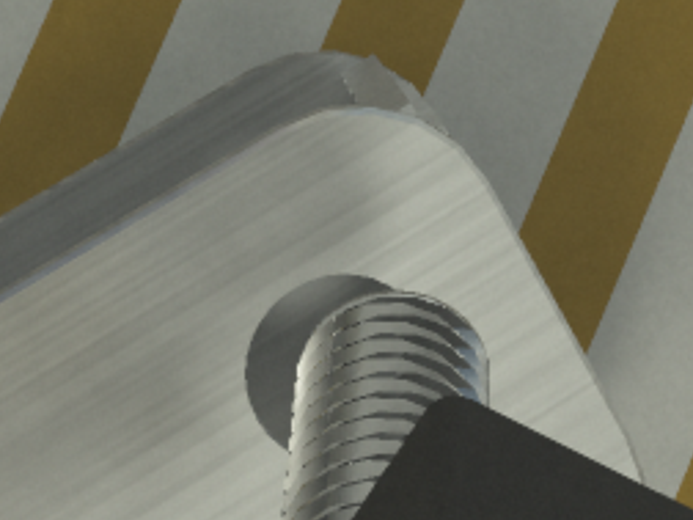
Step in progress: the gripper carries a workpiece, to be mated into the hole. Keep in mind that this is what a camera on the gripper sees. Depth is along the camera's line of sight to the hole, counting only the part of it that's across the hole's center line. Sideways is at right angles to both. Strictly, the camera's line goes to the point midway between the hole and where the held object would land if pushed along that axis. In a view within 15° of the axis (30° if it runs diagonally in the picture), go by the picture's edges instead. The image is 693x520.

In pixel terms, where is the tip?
[394, 369]
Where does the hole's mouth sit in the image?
[339, 368]
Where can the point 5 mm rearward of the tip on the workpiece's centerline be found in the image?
[391, 418]
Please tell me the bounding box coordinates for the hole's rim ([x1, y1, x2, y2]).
[245, 274, 432, 462]
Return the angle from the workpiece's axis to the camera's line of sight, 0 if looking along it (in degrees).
34 degrees
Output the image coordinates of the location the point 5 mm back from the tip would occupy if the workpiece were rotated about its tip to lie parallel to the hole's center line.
[406, 393]
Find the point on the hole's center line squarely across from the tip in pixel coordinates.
[383, 473]
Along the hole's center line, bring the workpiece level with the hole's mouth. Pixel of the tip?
[349, 276]
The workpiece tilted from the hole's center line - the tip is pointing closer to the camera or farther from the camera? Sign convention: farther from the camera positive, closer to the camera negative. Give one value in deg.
-13
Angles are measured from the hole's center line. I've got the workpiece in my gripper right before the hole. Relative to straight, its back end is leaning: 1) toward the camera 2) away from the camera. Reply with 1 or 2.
2
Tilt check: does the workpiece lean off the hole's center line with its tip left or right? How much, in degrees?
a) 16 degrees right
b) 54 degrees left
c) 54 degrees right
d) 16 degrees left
a
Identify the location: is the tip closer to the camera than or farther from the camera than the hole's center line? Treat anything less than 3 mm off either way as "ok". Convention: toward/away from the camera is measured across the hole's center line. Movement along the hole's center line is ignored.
Closer
